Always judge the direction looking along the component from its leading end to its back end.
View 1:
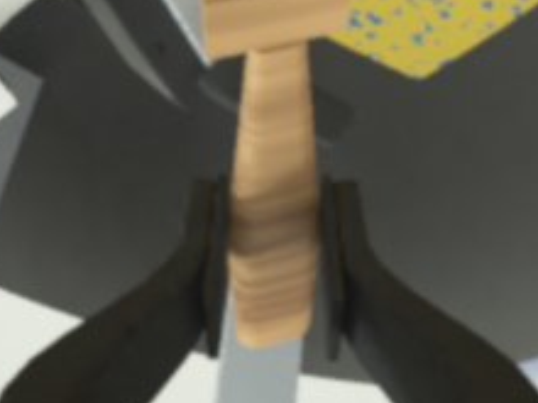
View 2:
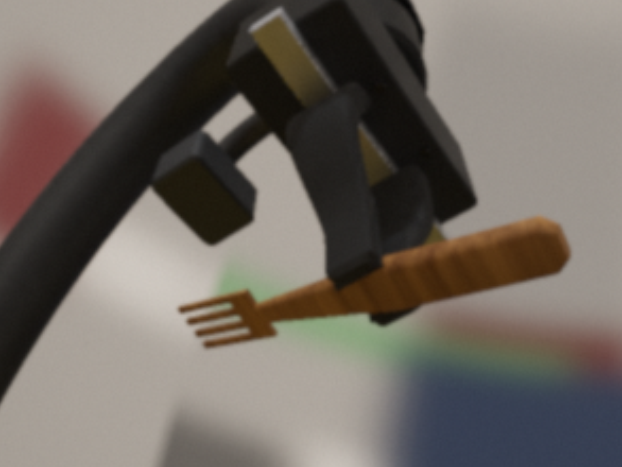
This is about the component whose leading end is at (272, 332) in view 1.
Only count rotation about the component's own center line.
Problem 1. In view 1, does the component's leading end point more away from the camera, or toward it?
Away
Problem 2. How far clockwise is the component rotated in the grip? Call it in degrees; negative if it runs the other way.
+18
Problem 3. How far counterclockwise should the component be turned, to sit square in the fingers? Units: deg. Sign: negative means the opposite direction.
+18
